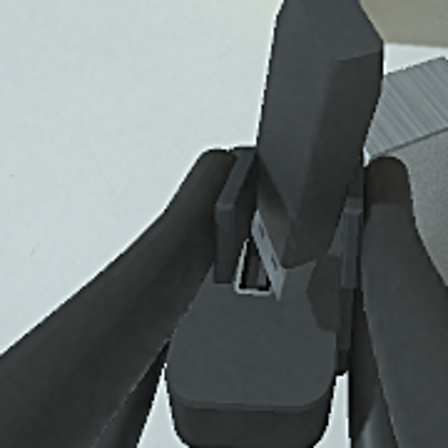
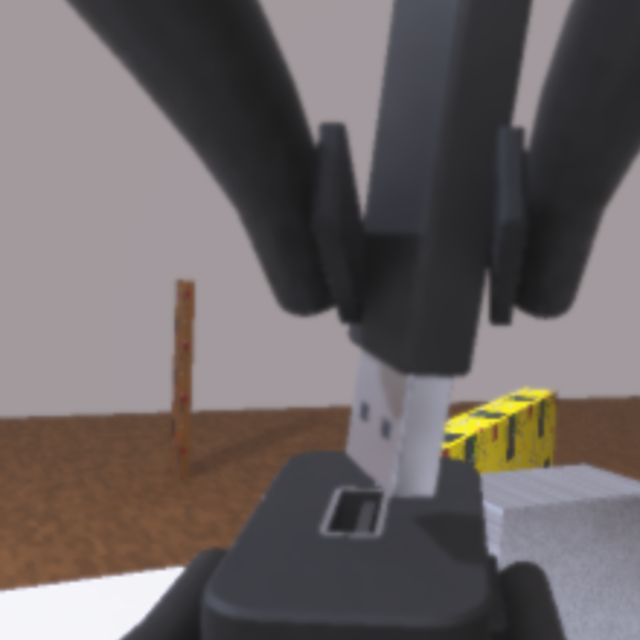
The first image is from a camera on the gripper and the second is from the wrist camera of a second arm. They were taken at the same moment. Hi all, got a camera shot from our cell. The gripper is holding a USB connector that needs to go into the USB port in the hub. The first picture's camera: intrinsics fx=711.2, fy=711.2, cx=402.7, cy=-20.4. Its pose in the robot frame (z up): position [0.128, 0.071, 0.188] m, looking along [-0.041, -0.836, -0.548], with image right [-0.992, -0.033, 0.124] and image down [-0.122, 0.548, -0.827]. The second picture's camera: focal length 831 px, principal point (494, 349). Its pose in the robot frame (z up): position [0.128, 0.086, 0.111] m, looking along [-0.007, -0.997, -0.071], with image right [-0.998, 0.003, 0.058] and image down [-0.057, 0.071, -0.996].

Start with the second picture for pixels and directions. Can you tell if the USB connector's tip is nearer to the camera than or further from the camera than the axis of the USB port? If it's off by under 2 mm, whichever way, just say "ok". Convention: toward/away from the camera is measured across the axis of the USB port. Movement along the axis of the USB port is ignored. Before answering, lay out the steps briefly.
The second picture: tip at (388, 475), USB port at (357, 510)
The first picture: tip at (278, 260), USB port at (260, 253)
Let g be the gap along the axis, d the offset away from the second picture's camera, and s the offset to the right in the second picture
s ≈ 2.9 mm
In the second picture it looks 3.5 mm out along the axis: 0.93 g + 0.36 d - 0.01 s = 3.5
In the first picture it looks -1.2 mm out along the axis: 0.49 g + 0.87 d - 0.05 s = -1.2
Solving: g = 5.5 mm, d = -4.3 mm
So: Nearer

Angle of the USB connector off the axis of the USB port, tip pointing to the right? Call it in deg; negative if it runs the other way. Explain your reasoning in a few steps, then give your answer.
Tip at (388, 475)
30 mm back along its center line: (434, 168)
If it were straight, that would be at (403, 164)
The difference has a component of 30.8 px to the right
At about 10.9 px/mm, that's 30.8 / 10.9 = 2.8 mm
Its rear end leans asin(2.8 / 30) = 5° that way, so its tip points to the left
So: -5

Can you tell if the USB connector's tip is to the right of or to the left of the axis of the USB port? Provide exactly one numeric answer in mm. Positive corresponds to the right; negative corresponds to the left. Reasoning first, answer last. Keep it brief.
Tip at (388, 475), USB port at (357, 510)
Gap along the axis ≈ 5.4 mm
Pushed straight in, it lands at (385, 527)
Its miss has a component of 29.0 px to the right
Scale that way ≈ 9.89 px/mm
Offset = 29.0 / 9.89 = 2.9 mm
So: 2.9

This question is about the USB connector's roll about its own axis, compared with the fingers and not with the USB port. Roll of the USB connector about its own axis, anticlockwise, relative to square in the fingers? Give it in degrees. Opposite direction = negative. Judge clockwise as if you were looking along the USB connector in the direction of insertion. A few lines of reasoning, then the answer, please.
Across its tip, its midline runs from (366, 475) to (408, 474)
Square in the fingers, that would run from (365, 471) to (410, 478)
So it's rolled about 28° anticlockwise
So: 28

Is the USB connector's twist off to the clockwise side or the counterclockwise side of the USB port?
counterclockwise

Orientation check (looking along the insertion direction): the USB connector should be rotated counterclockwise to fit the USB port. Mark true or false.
False

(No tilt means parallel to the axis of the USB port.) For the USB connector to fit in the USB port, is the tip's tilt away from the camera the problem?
Yes

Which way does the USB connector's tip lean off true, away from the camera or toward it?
Away
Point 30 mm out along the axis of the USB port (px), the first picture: (261, 134)
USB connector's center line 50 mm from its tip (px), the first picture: (332, 29)
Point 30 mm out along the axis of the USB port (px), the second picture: (369, 220)
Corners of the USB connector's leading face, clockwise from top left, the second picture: (344, 454), (384, 453), (435, 497), (391, 500)
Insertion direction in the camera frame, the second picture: [-0.07, 0.98, 0.17]
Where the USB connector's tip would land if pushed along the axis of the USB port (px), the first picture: (277, 278)
